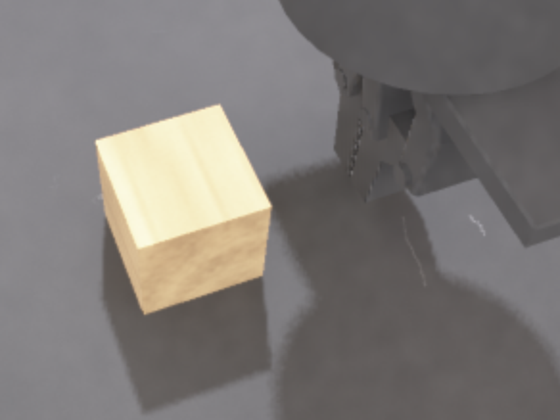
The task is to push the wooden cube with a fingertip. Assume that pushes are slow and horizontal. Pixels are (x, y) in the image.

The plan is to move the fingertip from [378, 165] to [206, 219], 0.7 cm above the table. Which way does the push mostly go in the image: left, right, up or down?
left

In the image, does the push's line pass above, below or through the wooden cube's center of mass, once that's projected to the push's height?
Through it

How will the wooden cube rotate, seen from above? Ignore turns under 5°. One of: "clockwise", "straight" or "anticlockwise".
straight
